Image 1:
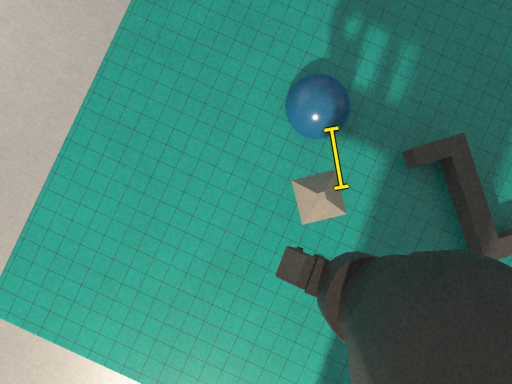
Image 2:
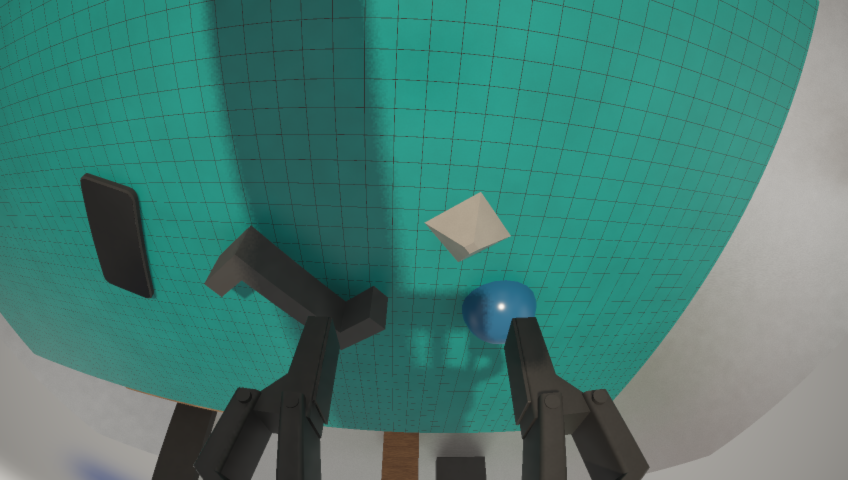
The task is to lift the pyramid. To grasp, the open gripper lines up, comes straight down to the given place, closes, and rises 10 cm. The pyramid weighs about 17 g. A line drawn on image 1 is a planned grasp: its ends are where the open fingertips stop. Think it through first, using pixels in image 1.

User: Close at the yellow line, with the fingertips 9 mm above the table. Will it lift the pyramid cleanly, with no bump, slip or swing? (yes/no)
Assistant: Open fingertips: (331, 129) and (341, 187)
Way in: a finger hits the dome at (325, 118).
Answer: no
